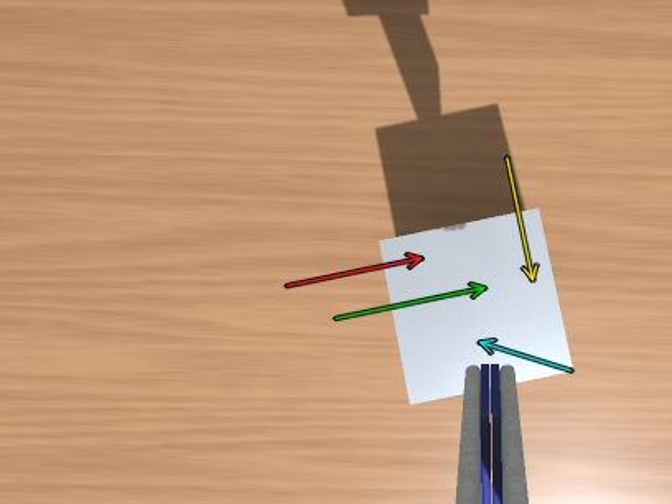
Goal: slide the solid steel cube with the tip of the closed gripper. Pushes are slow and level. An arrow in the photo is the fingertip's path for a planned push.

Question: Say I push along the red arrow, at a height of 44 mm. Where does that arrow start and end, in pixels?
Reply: From (286, 285) to (420, 258)

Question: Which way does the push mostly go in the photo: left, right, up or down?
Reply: right

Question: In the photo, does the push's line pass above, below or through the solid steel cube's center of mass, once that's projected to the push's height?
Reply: Above it

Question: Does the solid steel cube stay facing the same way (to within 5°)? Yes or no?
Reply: No
